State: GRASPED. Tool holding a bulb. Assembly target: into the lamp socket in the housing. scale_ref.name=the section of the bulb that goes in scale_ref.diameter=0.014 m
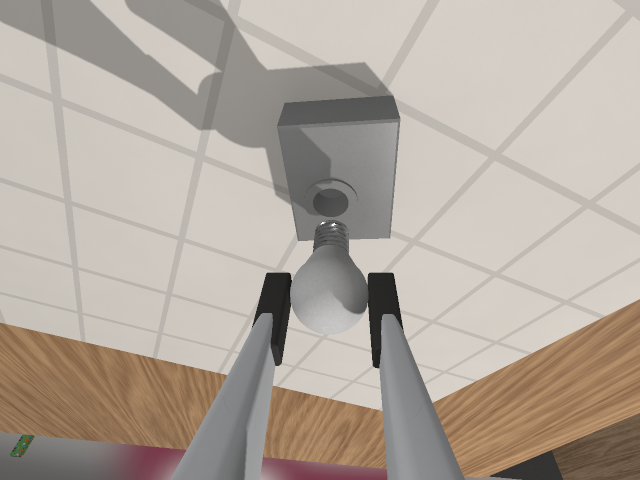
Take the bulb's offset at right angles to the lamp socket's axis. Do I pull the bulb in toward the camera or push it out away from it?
Pull it in toward the camera, 5.8 mm.
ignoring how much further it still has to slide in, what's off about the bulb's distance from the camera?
it's too far
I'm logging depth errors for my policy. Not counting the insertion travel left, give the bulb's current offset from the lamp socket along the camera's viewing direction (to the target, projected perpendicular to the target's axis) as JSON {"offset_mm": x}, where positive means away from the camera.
{"offset_mm": 5.8}
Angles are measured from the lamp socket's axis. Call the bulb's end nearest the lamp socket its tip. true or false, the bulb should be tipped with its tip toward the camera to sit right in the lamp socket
false
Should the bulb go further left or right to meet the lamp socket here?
left
